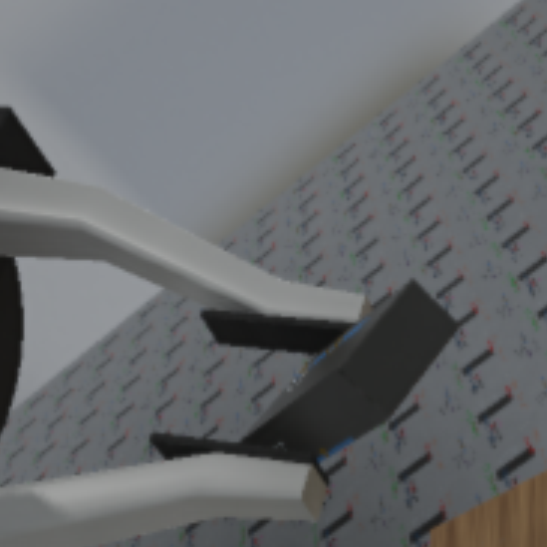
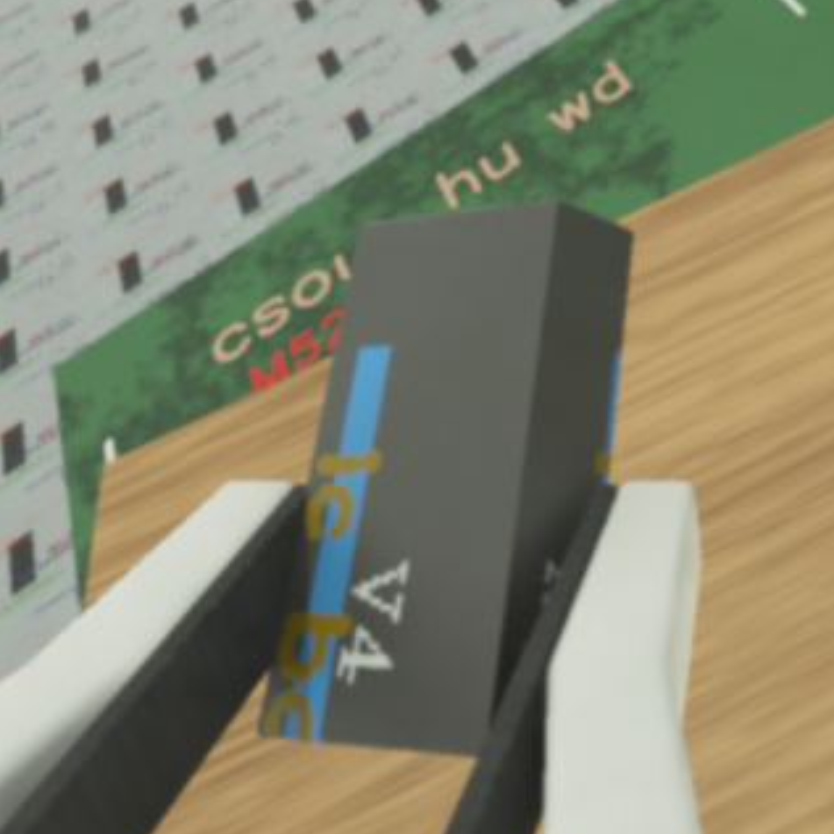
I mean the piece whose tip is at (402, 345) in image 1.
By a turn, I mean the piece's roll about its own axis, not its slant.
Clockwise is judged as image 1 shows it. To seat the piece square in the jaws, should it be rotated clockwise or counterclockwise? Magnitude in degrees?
Counterclockwise, 20°
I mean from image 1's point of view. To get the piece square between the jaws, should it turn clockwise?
No
